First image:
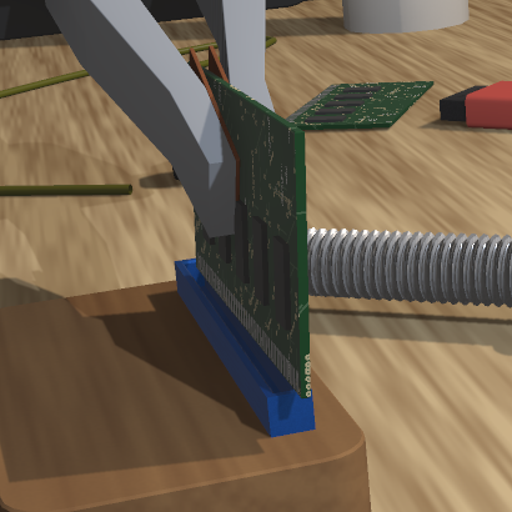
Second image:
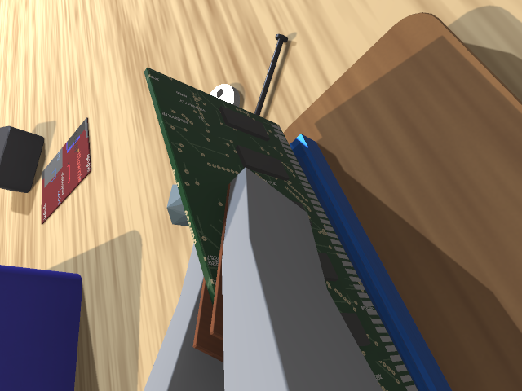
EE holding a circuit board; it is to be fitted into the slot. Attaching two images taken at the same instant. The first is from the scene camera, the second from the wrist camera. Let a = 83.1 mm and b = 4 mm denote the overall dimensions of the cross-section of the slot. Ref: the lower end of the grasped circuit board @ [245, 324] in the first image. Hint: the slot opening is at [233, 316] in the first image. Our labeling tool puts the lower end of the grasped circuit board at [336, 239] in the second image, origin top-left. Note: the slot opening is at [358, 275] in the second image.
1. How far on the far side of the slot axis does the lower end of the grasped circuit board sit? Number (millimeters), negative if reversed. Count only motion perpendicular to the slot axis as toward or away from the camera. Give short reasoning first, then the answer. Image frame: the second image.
The second image: leading end at [336, 239], slot at [358, 275]
The first image: leading end at [245, 324], slot at [233, 316]
Let g be the gap along the axis, d the offset away from the second image's camera, and s the offset downward in the second image
s ≈ -6.8 mm
In the second image it looks 6.5 mm out along the axis: 0.52 g + 0.85 d + 0.05 s = 6.5
In the first image it looks -1.7 mm out along the axis: 0.95 g - 0.18 d + 0.26 s = -1.7
Solving: g = 1.4 mm, d = 7.2 mm
Answer: 7.2
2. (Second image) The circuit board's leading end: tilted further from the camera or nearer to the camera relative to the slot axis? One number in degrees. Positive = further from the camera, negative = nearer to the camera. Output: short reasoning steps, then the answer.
If it were straight, the circuit board would be seen about 35° from end-on
It's seen about 37° from end-on
Its back end leans 37 - 35 = 2° further from the camera, so its leading end points nearer to the camera
Answer: -2
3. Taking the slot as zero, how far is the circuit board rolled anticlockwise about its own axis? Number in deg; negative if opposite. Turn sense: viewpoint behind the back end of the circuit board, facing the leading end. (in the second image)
1
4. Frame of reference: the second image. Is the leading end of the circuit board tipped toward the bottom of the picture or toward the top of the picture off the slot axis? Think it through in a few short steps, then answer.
Leading end at [336, 239]
30 mm back along its center line: [241, 219]
If it were straight, that would be at [248, 213]
The difference has a component of 7.5 px toward the bottom of the picture
At about 5.23 px/mm, that's 7.5 / 5.23 = 1.4 mm
Its back end leans asin(1.4 / 30) = 3° that way, so its leading end points toward the top of the picture
Answer: Up
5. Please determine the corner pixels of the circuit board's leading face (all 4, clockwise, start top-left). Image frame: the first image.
[198, 270], [205, 269], [307, 394], [297, 395]
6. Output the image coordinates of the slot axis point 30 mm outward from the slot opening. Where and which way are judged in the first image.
[217, 161]
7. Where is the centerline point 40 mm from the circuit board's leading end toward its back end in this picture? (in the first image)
[238, 107]
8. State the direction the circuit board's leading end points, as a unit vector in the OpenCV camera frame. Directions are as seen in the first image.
[0.01, 0.97, 0.26]
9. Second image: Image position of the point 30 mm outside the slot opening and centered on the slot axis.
[271, 257]
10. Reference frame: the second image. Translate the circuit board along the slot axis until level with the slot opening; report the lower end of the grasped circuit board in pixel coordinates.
[339, 240]
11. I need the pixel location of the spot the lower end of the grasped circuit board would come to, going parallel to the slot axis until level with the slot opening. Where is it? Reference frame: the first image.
[246, 331]
